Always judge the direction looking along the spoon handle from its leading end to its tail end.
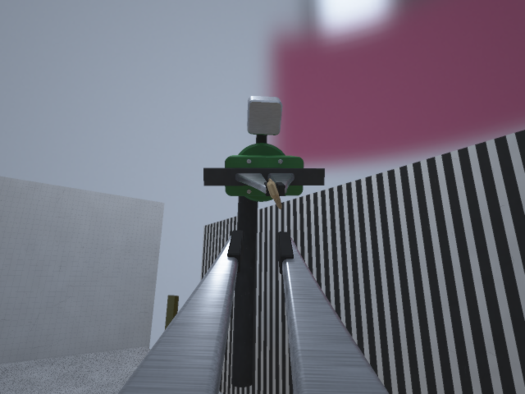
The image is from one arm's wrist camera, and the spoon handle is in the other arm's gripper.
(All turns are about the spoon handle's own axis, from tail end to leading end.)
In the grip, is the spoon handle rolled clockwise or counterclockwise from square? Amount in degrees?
counterclockwise, 20°
